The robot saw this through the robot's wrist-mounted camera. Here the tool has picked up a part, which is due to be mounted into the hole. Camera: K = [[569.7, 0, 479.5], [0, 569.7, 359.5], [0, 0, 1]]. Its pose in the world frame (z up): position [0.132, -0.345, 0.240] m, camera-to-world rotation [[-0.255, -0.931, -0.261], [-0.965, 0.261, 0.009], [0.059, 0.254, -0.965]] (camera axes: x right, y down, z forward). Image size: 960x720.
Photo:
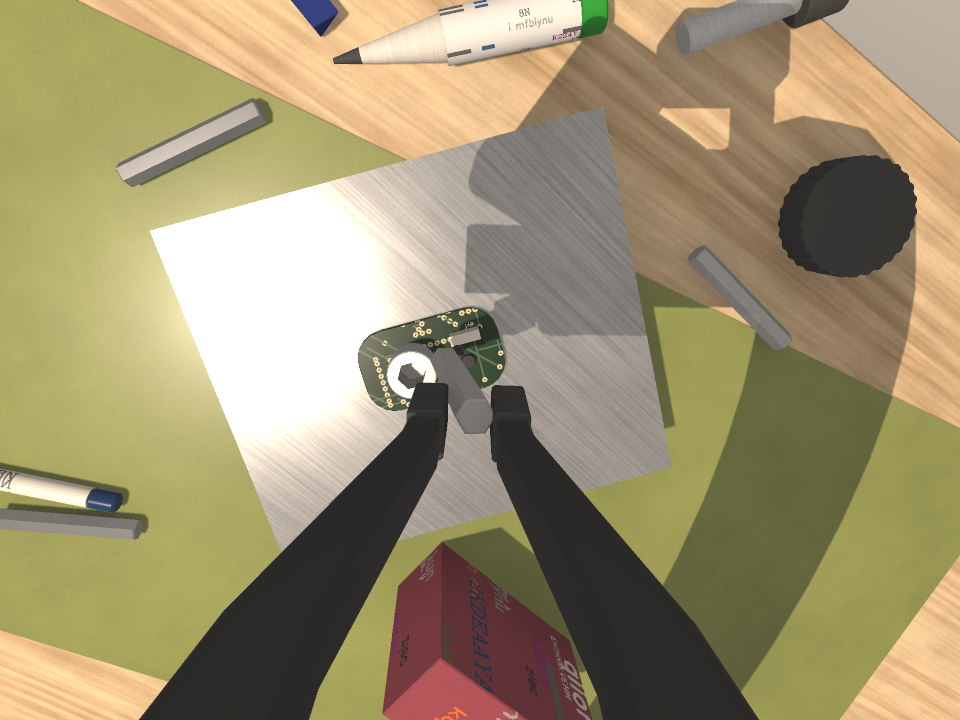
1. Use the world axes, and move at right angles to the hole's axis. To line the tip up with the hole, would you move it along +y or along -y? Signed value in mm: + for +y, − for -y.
13

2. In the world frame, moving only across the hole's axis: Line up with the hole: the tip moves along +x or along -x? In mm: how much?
5 mm -x

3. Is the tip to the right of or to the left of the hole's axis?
Right

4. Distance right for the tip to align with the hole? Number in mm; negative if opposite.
-10

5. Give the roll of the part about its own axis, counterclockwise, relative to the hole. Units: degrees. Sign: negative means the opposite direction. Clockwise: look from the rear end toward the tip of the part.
-17

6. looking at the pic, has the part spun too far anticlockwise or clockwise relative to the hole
clockwise

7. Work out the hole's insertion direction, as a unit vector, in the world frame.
[0.00, 0.00, -1.00]

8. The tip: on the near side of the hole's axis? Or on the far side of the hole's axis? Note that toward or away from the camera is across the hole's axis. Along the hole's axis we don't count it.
Near side

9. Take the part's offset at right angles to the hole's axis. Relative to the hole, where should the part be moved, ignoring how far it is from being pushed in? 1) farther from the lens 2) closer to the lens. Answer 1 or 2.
1

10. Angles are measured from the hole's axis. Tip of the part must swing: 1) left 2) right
2

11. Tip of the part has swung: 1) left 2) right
1

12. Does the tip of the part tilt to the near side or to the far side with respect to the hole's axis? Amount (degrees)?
2 degrees to the far side

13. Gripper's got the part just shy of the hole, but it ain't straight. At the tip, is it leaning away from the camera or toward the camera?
Away

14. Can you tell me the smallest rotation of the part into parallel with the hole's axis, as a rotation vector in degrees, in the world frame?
[-7, 0, 0]

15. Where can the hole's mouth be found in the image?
[411, 375]

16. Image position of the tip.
[444, 360]

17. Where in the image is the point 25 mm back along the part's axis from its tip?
[455, 379]

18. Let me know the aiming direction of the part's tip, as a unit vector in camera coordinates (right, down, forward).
[-0.18, -0.23, 0.96]

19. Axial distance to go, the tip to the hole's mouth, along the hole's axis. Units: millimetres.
10 mm

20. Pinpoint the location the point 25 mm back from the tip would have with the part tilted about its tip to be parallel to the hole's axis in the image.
[444, 382]

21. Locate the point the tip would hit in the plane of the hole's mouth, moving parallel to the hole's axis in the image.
[444, 352]
